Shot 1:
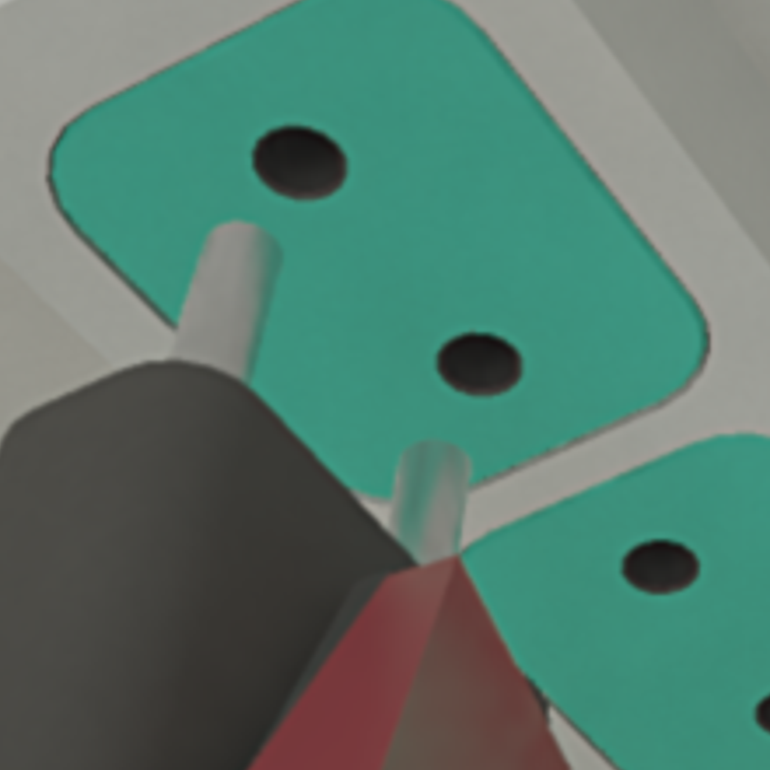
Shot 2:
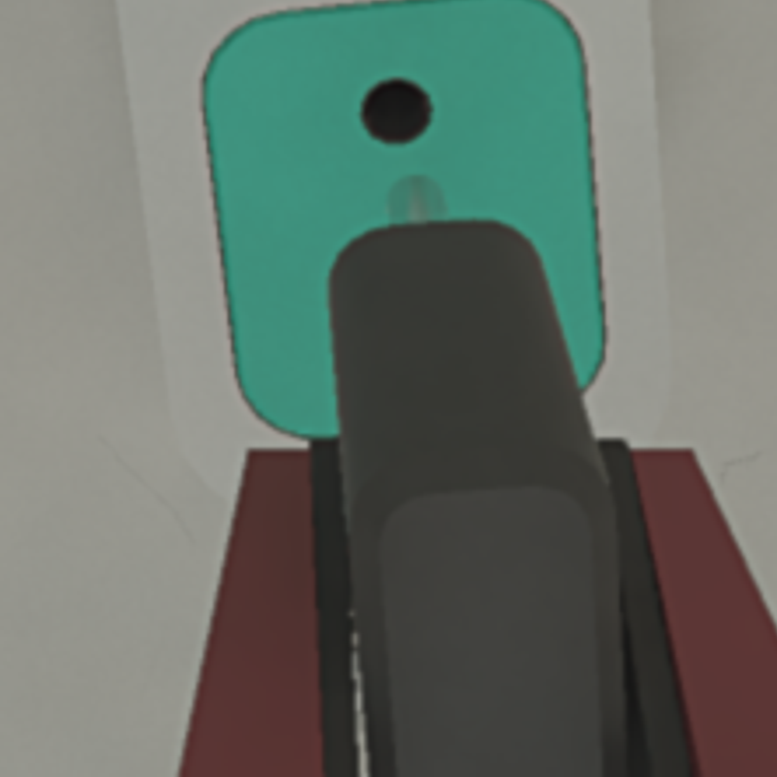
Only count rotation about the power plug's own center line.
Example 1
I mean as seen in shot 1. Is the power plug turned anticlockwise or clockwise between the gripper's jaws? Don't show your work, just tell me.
Anticlockwise

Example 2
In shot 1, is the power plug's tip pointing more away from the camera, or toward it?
Away
